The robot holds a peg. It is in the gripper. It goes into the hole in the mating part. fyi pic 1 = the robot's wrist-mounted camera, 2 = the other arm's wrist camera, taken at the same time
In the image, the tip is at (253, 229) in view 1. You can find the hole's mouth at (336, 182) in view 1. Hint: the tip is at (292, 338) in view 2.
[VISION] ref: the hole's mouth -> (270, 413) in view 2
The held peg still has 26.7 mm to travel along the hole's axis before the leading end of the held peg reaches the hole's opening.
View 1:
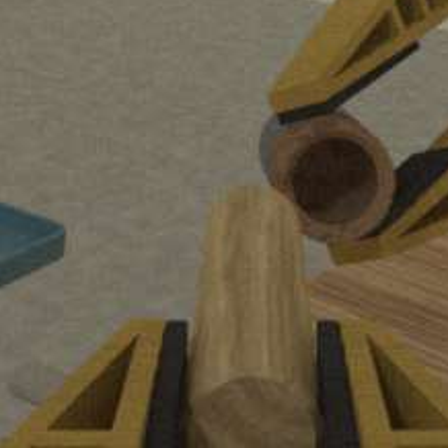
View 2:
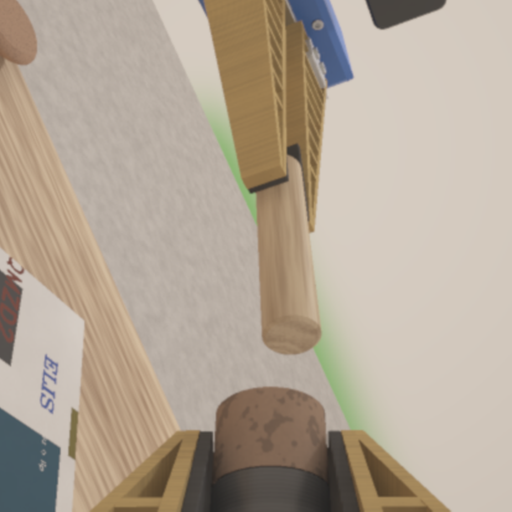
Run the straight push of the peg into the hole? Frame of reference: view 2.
Not yet. Tilt the peg's back end 3° right and 6° to the near side, pivoting on its tip. Shift the peg 4.7 mm left and 15.9 mm to the near side. Then guide it straight in.
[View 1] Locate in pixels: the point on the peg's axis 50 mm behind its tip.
(252, 380)
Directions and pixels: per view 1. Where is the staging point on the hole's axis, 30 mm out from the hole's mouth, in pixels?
(366, 223)
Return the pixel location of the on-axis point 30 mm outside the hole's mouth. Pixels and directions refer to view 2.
(270, 285)
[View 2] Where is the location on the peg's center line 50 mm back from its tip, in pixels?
(280, 198)
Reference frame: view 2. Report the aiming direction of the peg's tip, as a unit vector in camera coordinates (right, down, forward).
[0.05, 0.59, -0.80]
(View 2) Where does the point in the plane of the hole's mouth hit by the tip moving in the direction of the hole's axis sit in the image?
(294, 451)
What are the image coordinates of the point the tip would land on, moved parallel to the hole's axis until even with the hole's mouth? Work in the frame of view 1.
(240, 192)
